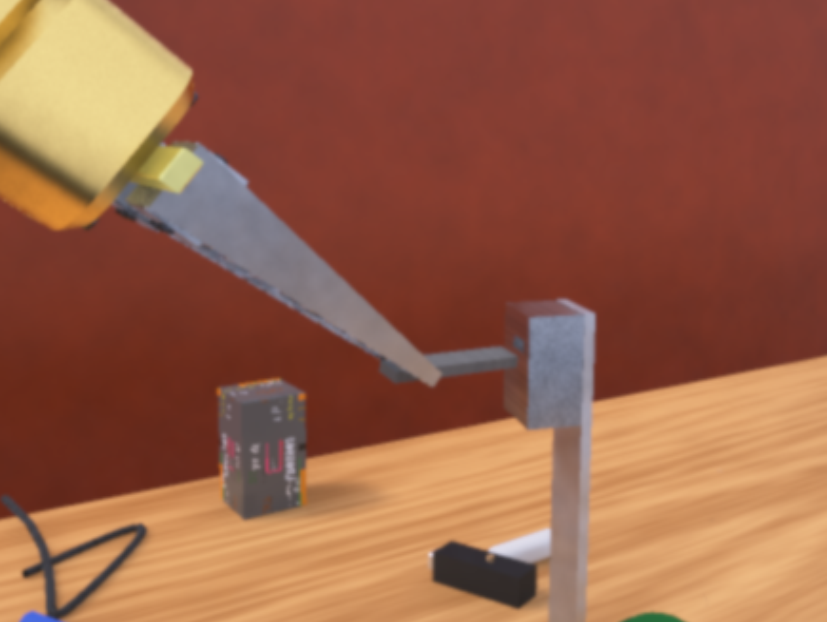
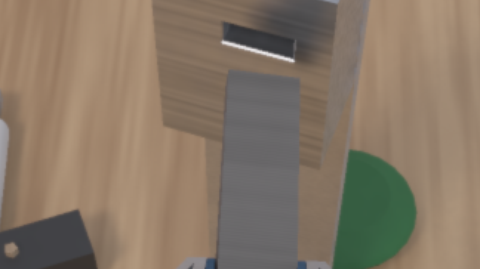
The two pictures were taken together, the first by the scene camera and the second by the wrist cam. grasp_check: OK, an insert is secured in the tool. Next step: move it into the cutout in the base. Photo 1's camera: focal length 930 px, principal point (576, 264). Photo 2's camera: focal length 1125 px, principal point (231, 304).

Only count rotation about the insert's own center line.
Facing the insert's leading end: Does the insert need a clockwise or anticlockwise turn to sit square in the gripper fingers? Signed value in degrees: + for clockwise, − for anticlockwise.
8
